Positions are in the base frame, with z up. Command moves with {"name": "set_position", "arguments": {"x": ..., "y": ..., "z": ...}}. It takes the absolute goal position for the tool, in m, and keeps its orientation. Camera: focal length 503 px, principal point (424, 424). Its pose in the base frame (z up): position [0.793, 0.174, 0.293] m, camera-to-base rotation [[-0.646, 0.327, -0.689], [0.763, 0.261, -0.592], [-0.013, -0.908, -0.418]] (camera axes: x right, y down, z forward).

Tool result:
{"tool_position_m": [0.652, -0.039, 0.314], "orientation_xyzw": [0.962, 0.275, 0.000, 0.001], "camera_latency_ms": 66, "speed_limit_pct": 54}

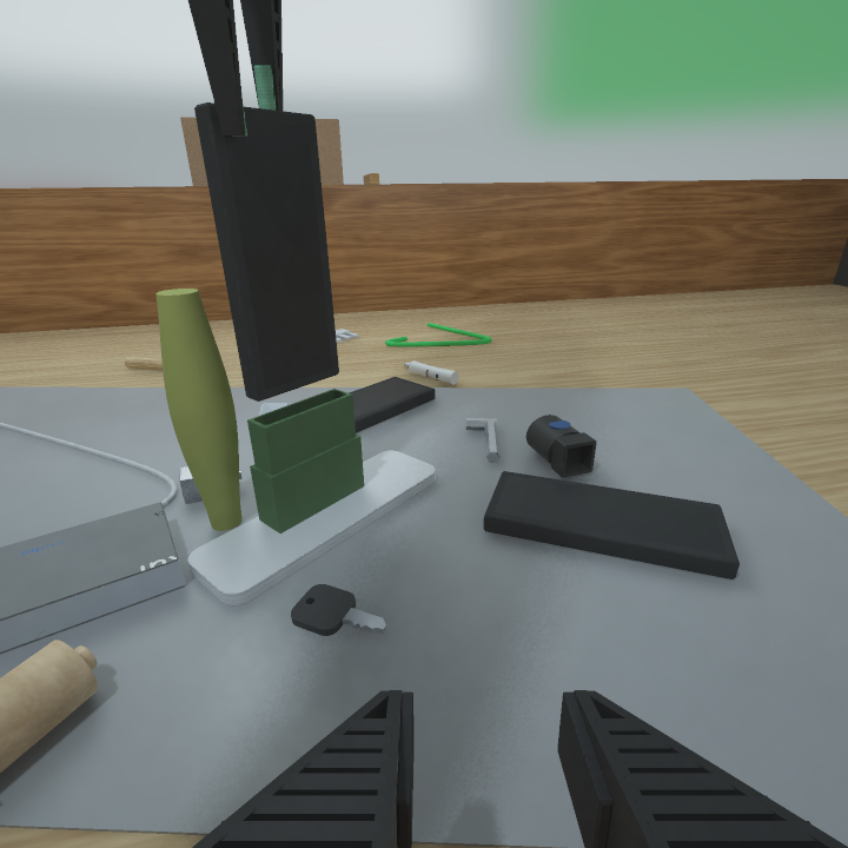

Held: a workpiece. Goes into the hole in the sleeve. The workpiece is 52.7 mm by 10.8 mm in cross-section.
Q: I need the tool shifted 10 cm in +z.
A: {"name": "set_position", "arguments": {"x": 0.652, "y": -0.039, "z": 0.414}}
